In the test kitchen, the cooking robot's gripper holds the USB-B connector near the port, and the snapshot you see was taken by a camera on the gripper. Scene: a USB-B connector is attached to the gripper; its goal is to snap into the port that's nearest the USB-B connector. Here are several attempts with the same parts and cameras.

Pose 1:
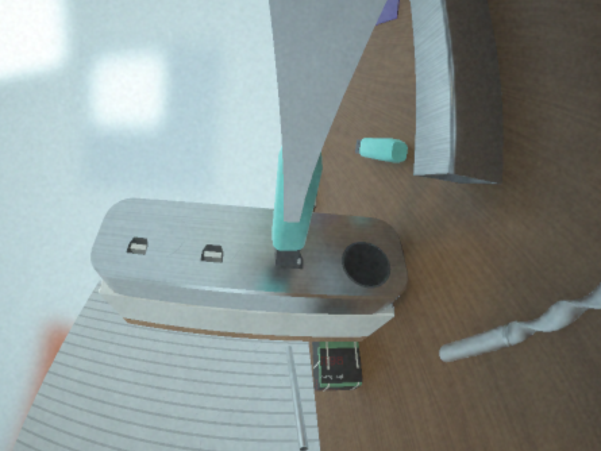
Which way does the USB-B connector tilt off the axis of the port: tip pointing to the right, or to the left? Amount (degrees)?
3° right

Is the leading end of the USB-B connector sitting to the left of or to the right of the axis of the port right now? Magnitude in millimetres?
3 mm left

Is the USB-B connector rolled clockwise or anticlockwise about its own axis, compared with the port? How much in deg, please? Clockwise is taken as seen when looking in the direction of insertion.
6° anticlockwise
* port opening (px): (292, 259)
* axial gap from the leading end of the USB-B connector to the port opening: 2 mm

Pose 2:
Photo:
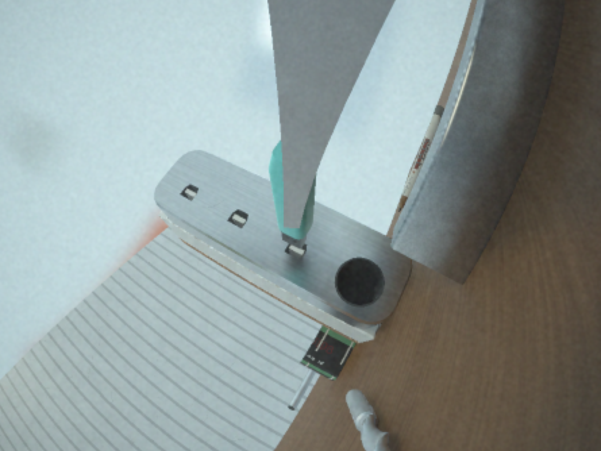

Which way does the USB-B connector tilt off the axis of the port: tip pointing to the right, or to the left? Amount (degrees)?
0°

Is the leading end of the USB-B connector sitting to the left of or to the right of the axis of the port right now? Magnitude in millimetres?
0 mm

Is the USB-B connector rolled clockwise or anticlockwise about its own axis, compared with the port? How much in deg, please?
0°
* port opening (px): (296, 248)
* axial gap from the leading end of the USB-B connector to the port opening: 13 mm

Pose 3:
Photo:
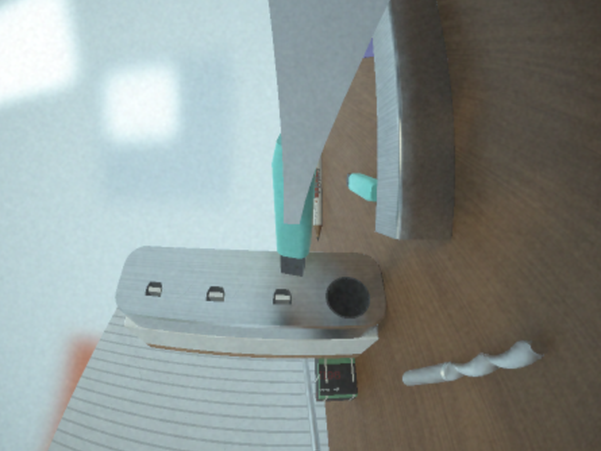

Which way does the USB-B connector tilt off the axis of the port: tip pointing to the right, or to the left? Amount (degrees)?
4° right

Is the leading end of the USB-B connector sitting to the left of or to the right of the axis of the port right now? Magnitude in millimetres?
3 mm right

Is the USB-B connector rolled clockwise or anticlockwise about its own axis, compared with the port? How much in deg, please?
13° clockwise
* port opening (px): (282, 296)
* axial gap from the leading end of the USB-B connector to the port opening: 29 mm

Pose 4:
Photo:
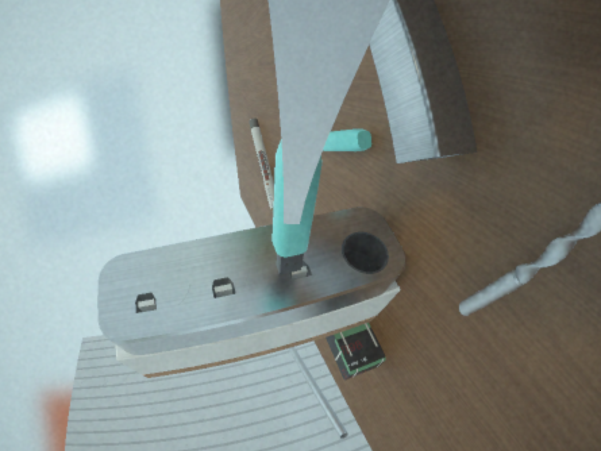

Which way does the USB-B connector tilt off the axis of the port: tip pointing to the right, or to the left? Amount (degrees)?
2° right

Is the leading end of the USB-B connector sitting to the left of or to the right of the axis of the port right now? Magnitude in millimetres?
5 mm left

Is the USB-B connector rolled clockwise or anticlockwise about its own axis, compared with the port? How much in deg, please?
1° clockwise
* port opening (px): (299, 269)
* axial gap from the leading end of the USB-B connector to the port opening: 6 mm

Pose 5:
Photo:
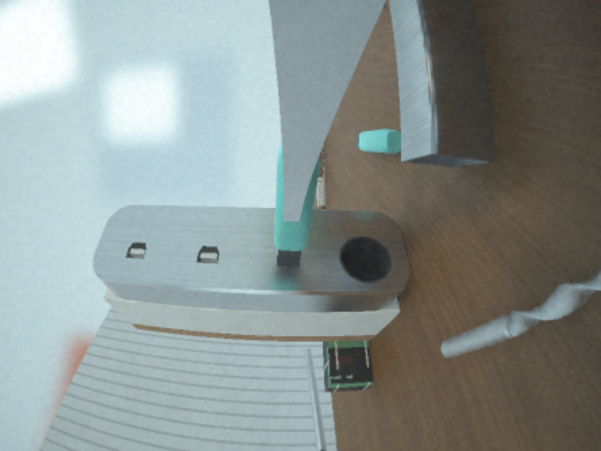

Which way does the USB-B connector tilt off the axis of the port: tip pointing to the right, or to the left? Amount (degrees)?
0°

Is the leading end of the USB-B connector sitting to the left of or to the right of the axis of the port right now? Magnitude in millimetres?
0 mm

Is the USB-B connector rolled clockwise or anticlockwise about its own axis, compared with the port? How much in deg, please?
0°
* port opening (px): (288, 257)
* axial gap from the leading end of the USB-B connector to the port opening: 0 mm

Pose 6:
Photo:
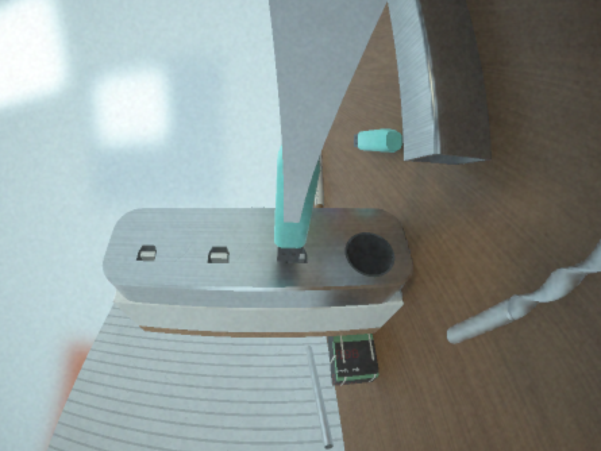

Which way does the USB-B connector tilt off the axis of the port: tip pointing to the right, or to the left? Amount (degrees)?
1° left

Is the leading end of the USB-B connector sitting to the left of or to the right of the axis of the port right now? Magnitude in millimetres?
3 mm left

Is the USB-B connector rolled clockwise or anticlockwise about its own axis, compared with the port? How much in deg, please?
2° clockwise
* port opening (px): (296, 255)
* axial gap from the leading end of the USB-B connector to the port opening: 3 mm

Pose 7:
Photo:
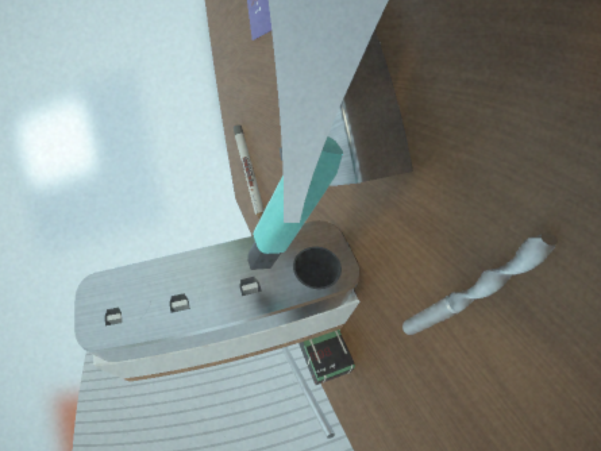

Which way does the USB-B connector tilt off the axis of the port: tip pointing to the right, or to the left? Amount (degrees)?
21° left

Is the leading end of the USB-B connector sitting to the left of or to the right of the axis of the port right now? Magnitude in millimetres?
4 mm right

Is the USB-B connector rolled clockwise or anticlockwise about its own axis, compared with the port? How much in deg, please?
1° anticlockwise
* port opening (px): (249, 285)
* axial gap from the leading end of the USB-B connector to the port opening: 18 mm
